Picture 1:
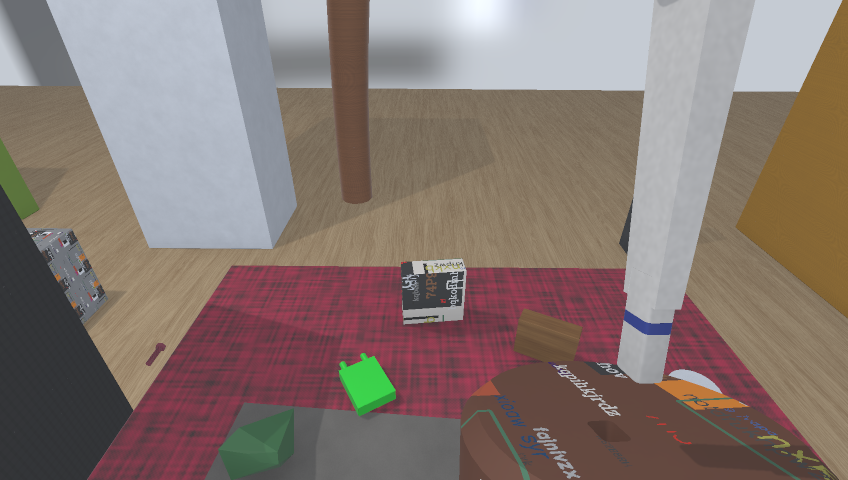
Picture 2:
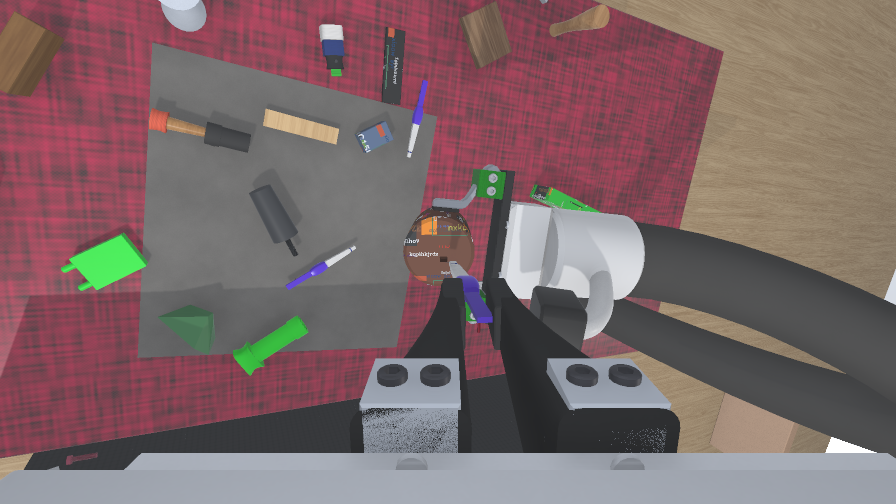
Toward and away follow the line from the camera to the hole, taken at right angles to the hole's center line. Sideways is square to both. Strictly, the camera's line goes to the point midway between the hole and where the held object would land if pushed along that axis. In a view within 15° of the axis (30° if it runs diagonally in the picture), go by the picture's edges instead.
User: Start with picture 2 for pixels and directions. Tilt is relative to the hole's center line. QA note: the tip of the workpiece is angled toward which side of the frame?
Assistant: Left
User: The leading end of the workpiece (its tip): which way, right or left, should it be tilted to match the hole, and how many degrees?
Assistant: Right, 7°
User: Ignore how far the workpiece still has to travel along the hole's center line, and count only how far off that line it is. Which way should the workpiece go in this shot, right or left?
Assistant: It should go left.
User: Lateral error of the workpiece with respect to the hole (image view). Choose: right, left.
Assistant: Right
